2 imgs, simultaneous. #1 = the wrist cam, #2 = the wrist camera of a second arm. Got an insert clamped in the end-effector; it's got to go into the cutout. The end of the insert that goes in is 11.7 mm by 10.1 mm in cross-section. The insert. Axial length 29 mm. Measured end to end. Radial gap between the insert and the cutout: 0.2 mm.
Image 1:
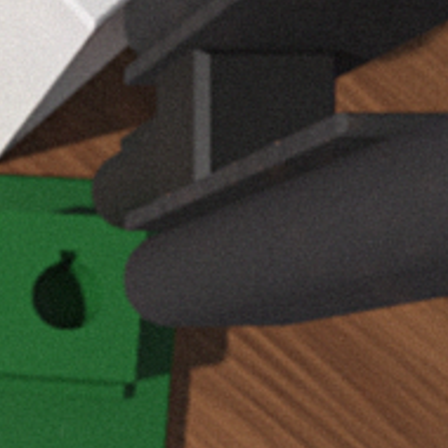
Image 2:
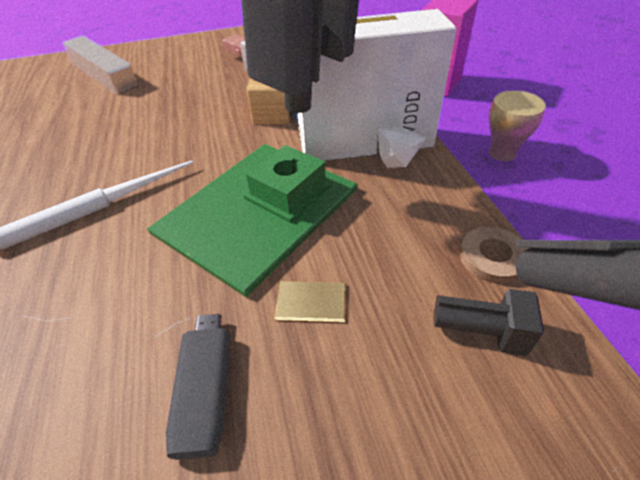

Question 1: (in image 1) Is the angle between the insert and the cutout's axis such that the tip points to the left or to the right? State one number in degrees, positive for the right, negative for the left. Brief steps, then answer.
Tip at (130, 190)
20 mm back along its center line: (218, 144)
If it were straight, that would be at (197, 142)
The difference has a component of 21.9 px to the right
At about 9.83 px/mm, that's 21.9 / 9.83 = 2.2 mm
Its tail end leans asin(2.2 / 20) = 6° that way, so its tip points to the left
=> -6
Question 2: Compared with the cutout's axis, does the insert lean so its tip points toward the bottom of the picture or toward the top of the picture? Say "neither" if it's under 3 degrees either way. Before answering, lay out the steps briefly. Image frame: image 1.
Tip at (130, 190)
20 mm back along its center line: (218, 144)
If it were straight, that would be at (197, 142)
The difference has a component of 2.4 px toward the bottom of the picture
At about 9.27 px/mm, that's 2.4 / 9.27 = 0.3 mm
Its tail end leans asin(0.3 / 20) = 1° that way, so its tip points toward the top of the picture
=> neither
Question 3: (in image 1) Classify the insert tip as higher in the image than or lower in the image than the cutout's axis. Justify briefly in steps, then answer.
Tip at (130, 190), cutout at (67, 295)
Gap along the axis ≈ 22.9 mm
Pushed straight in, it lands at (76, 230)
Its miss has a component of 64.9 px toward the top of the picture
Scale that way ≈ 6.64 px/mm
Offset = 64.9 / 6.64 = 9.8 mm
=> higher
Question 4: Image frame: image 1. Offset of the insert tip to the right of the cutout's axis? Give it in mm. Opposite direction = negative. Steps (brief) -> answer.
Tip at (130, 190), cutout at (67, 295)
Gap along the axis ≈ 22.9 mm
Pushed straight in, it lands at (76, 230)
Its miss has a component of 9.3 px to the right
Scale that way ≈ 6.92 px/mm
Offset = 9.3 / 6.92 = 1.3 mm
=> +1.3
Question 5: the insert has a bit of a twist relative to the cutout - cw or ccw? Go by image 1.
ccw
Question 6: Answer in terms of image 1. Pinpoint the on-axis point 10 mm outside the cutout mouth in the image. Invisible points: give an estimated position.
(88, 284)
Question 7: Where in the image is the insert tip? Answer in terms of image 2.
(298, 105)
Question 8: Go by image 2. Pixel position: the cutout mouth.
(286, 167)
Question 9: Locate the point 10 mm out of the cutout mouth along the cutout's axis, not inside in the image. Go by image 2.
(283, 146)
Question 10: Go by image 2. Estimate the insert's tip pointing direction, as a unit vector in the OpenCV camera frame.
[-0.05, 0.62, 0.78]
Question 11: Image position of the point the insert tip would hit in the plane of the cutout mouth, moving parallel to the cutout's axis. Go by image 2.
(302, 156)
